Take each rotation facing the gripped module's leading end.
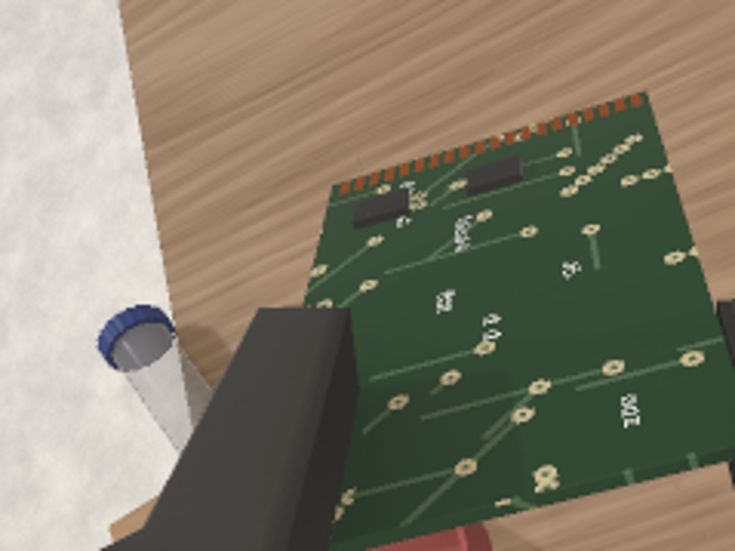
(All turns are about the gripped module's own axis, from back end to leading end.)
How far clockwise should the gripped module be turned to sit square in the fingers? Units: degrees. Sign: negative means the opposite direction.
-16
